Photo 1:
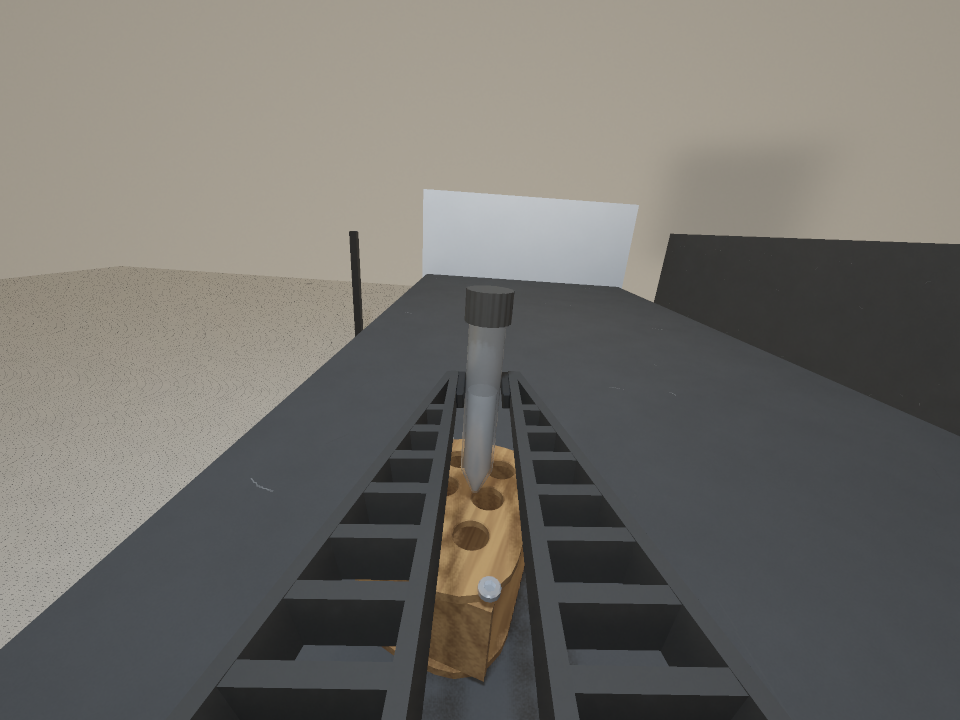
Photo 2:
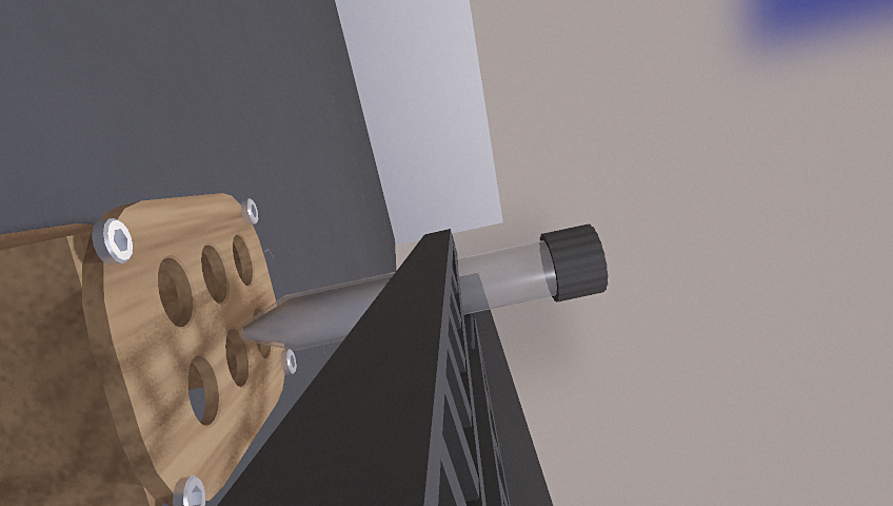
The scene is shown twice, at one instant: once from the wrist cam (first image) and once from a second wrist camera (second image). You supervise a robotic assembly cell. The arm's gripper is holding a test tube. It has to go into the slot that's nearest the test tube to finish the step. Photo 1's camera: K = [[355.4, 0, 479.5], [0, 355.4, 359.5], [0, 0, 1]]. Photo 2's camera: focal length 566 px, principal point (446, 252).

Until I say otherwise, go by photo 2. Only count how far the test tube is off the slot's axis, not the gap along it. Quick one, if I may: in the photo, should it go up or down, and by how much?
Down, 4.8 mm
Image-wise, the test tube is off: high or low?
High
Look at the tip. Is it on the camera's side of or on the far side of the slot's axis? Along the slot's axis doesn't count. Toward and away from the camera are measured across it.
camera's side
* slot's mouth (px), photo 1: (487, 497)
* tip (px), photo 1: (474, 490)
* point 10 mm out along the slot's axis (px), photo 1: (489, 475)
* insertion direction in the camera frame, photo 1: [-0.07, 0.93, 0.35]
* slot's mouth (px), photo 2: (239, 357)
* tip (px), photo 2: (241, 333)
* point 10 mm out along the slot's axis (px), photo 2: (285, 347)
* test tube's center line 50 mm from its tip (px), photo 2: (475, 283)
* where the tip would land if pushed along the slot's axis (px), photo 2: (232, 335)
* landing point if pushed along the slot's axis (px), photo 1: (474, 494)
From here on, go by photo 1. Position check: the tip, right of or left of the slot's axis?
left
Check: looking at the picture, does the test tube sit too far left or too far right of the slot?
Too far left
